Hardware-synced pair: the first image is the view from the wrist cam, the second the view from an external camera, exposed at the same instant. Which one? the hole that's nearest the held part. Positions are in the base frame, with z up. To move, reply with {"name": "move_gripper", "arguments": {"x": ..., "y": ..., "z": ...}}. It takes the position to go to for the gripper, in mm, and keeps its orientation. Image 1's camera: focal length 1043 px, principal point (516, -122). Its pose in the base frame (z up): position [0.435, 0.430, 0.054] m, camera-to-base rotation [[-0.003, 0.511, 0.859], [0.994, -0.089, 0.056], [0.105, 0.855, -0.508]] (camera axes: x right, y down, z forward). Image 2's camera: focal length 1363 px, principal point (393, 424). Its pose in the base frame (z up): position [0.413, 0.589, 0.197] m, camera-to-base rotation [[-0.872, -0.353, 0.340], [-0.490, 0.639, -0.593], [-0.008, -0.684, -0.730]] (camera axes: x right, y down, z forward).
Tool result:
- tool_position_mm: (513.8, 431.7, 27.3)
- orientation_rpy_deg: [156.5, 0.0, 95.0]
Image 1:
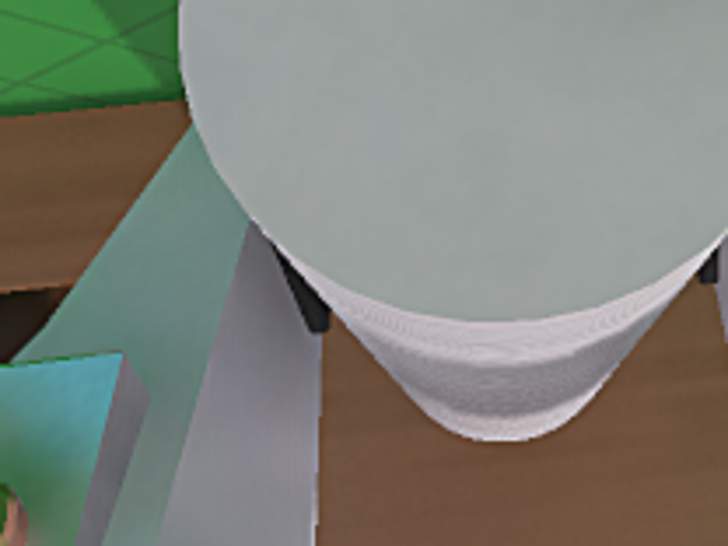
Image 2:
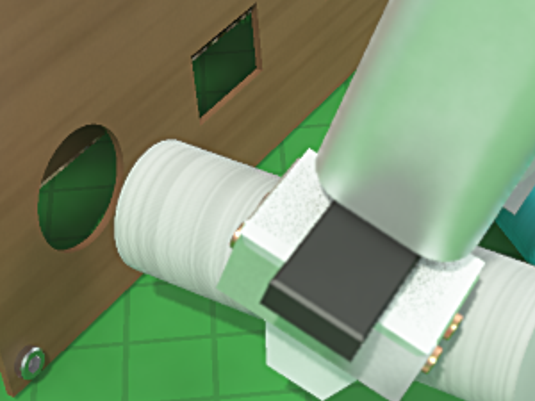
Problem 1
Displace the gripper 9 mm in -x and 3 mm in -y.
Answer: {"name": "move_gripper", "arguments": {"x": 504.8, "y": 428.7, "z": 27.3}}
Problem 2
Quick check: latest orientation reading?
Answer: [156.5, 0.0, 95.0]
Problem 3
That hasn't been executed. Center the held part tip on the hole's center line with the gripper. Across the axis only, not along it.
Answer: {"name": "move_gripper", "arguments": {"x": 513.8, "y": 431.8, "z": 24.5}}
